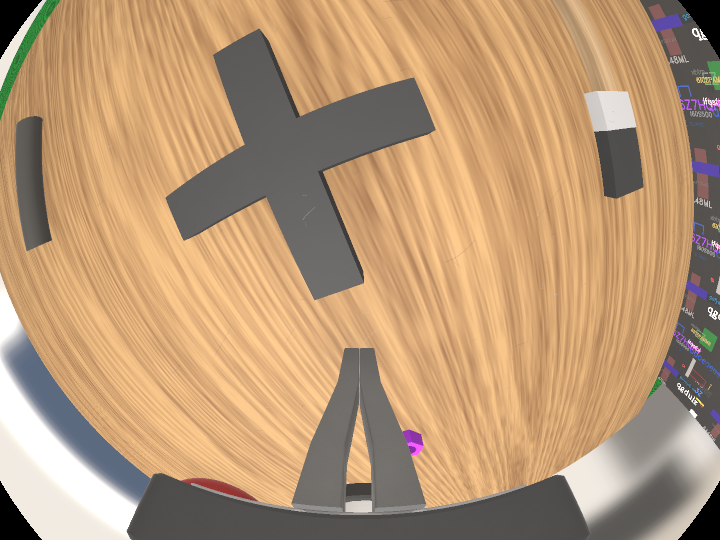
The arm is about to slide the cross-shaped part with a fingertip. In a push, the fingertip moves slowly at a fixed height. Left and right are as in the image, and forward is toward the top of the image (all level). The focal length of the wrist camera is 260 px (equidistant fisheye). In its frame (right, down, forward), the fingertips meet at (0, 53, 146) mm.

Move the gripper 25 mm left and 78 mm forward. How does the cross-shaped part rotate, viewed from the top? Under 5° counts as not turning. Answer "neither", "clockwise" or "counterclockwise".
neither

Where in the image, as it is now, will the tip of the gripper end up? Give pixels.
(306, 228)
